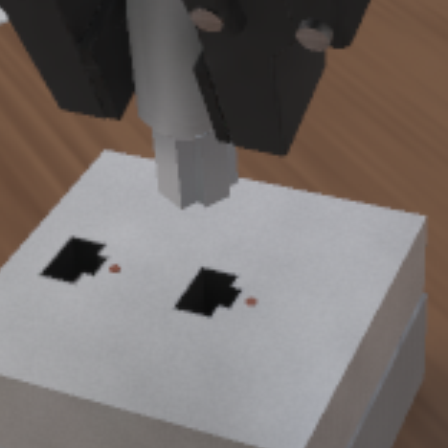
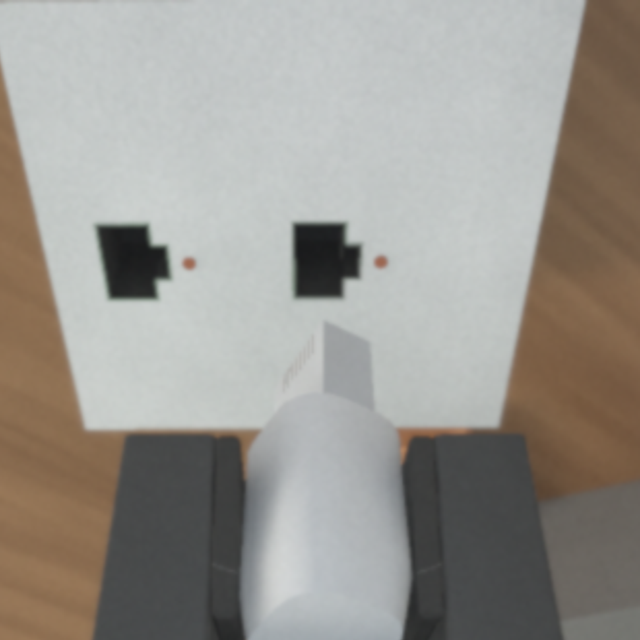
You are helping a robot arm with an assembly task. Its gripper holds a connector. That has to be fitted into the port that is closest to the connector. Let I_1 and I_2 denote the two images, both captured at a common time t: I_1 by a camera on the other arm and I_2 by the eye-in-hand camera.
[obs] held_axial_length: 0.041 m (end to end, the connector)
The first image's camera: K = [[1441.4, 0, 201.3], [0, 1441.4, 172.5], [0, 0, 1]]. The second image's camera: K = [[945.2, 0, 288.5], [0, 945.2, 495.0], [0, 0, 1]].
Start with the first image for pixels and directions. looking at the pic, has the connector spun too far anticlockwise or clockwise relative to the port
clockwise
